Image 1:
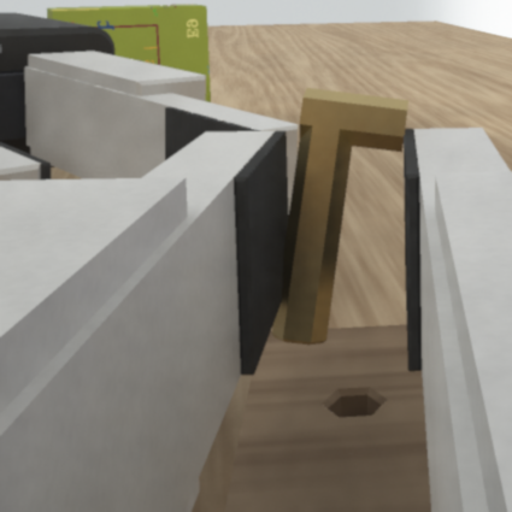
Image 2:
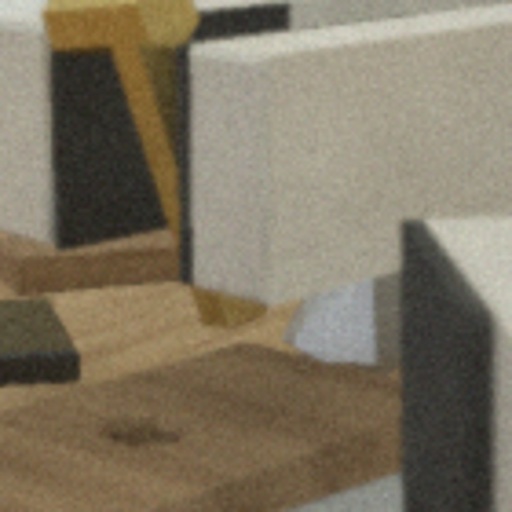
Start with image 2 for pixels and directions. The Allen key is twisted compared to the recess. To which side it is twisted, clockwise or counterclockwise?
Clockwise
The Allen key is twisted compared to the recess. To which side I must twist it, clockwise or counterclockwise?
Counterclockwise
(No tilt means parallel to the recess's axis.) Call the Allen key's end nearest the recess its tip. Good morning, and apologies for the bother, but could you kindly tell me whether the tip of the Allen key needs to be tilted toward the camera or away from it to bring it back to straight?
Toward
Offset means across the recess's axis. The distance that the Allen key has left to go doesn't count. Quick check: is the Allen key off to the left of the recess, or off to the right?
It's off to the right.
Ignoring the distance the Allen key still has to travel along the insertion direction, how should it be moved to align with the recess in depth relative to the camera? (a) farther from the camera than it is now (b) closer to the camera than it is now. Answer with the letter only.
a
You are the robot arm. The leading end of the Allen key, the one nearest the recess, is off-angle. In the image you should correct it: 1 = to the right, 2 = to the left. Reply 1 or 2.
2
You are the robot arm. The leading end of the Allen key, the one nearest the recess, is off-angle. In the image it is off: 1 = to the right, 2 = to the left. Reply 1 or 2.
1
